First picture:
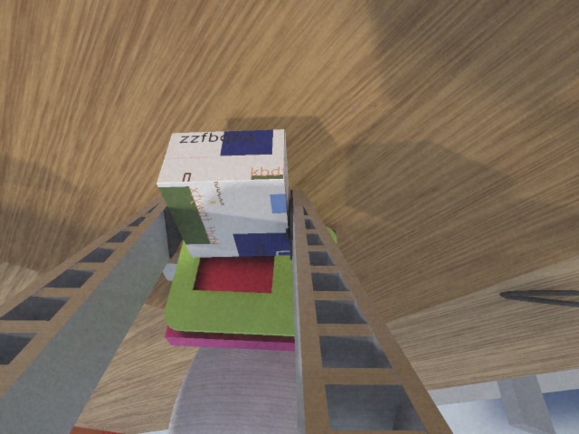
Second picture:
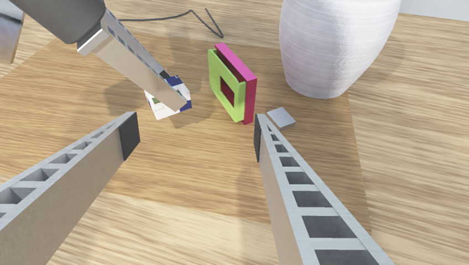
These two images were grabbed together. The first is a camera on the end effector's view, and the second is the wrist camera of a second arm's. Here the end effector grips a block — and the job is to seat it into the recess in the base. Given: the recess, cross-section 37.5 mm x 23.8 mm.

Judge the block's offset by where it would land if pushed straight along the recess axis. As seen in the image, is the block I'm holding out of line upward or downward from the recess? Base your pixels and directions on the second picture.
upward

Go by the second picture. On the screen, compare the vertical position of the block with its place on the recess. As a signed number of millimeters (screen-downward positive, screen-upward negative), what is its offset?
-13.9 mm

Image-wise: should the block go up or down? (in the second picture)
Down

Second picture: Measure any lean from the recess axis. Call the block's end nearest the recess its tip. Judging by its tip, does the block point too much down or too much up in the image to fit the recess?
up

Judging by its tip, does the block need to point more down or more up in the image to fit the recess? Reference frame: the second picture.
down

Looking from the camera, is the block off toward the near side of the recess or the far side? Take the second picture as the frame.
Far side

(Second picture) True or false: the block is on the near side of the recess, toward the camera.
False

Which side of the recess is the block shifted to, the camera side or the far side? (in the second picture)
The far side, 1.5 mm.
